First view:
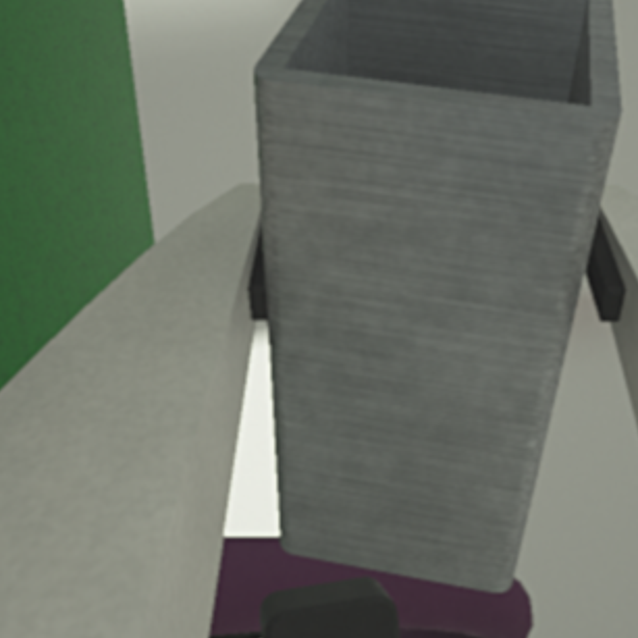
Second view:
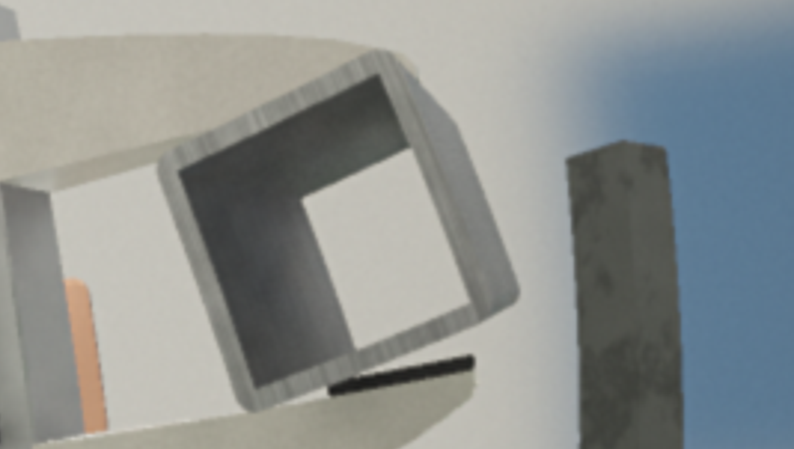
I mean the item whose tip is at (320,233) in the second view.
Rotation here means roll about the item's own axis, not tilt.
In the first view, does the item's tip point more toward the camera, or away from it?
away
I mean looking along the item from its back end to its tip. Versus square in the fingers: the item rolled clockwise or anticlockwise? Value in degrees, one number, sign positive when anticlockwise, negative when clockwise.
-10
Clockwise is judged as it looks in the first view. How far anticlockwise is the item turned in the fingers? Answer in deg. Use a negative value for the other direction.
-10
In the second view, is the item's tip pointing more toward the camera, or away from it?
toward
